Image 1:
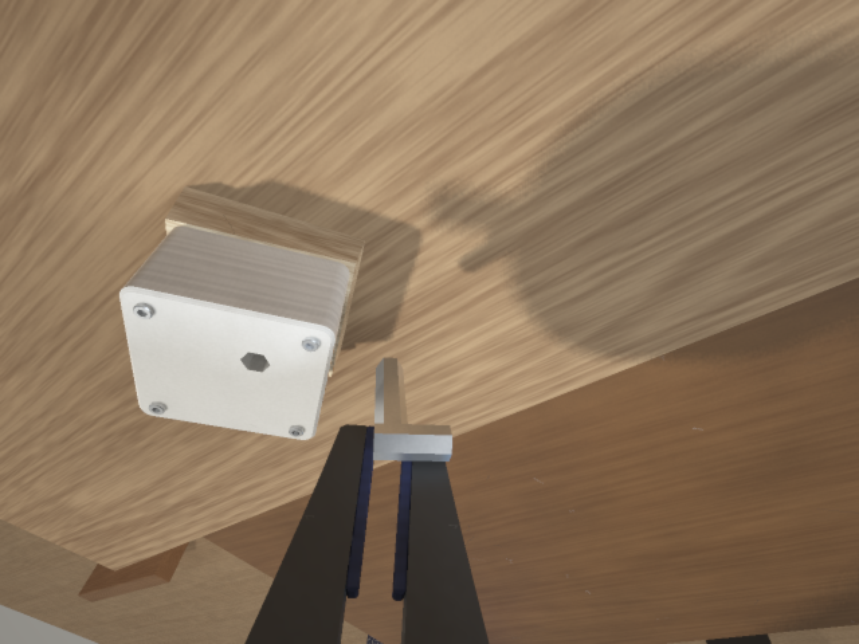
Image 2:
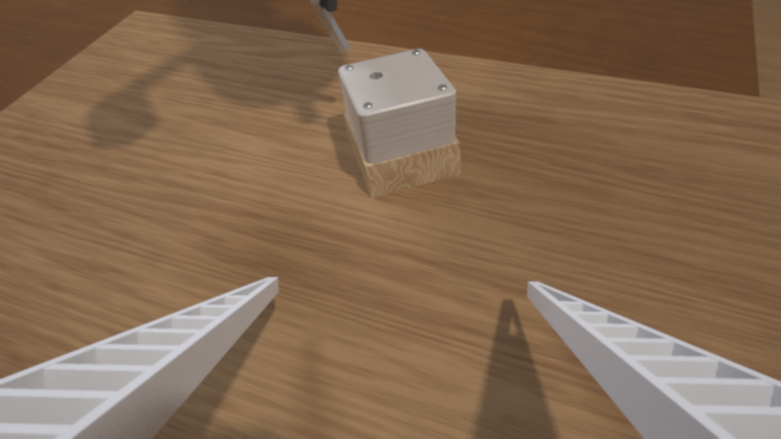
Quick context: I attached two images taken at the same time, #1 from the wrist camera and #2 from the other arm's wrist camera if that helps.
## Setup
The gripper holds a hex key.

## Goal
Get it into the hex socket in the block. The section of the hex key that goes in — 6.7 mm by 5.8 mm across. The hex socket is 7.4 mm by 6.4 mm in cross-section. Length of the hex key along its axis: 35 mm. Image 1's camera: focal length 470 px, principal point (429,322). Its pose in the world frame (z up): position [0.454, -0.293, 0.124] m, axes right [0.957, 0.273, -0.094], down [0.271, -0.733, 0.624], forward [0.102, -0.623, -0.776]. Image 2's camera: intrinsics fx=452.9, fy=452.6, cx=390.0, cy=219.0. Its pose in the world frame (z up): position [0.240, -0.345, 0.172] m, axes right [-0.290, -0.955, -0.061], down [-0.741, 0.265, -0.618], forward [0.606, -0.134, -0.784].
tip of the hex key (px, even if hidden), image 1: (389,367)
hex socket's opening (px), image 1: (255,362)
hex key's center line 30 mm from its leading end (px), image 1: (391,437)
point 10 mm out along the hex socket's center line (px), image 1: (243,392)
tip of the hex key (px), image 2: (344,49)
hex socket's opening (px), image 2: (376,75)
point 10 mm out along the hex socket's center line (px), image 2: (373,56)
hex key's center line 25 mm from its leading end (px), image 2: (319,7)
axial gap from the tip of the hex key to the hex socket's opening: 1.1 mm
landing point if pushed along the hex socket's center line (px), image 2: (344,51)
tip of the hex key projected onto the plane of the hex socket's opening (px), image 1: (389,364)

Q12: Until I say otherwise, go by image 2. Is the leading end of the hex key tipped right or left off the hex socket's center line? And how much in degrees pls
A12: right, 19.8°

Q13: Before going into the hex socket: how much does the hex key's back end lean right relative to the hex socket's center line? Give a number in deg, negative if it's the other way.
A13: -19.8

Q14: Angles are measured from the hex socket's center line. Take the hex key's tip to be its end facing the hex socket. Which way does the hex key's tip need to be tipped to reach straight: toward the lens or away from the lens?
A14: Toward the lens, by 3.8°.

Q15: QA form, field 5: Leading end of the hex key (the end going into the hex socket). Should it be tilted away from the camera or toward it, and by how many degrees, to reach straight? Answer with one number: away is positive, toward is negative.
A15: -3.8°

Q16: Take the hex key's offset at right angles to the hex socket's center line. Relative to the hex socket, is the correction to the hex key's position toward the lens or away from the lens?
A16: Toward the lens

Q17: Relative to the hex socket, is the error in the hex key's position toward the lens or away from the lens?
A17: Away from the lens

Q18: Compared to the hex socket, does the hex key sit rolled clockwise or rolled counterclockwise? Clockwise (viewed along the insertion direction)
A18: counterclockwise

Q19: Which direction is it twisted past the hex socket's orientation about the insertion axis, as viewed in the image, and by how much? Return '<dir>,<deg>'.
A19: counterclockwise,9.6

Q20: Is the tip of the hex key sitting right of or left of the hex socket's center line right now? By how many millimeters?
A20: left, 13.9 mm

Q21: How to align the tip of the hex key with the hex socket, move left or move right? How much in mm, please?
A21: right, 13.9 mm

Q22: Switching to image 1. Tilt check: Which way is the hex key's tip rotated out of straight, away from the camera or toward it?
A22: The tip is rotated 20.2° away from the camera.

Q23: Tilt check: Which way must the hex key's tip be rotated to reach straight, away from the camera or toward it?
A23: The tip must be rotated 20.2° toward the camera.
